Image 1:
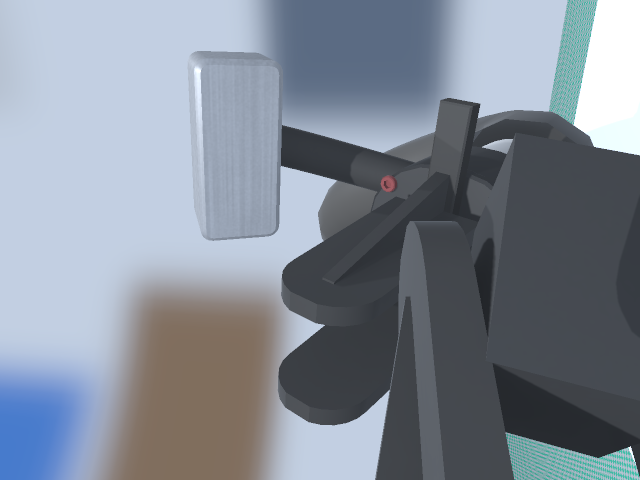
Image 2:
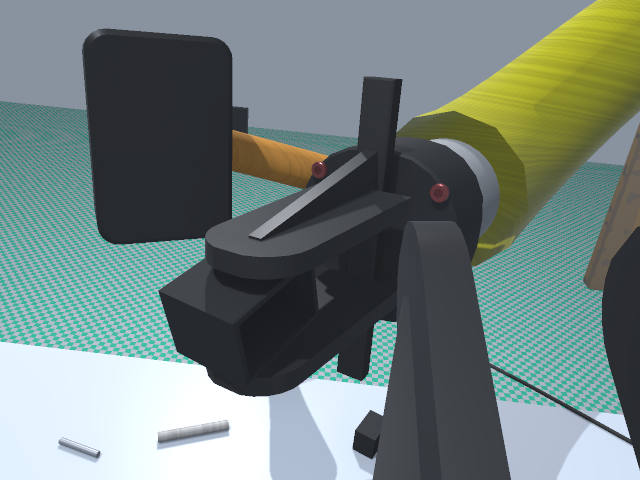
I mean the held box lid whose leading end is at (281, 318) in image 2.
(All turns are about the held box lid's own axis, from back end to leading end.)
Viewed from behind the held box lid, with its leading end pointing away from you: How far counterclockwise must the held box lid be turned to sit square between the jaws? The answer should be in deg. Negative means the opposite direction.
15
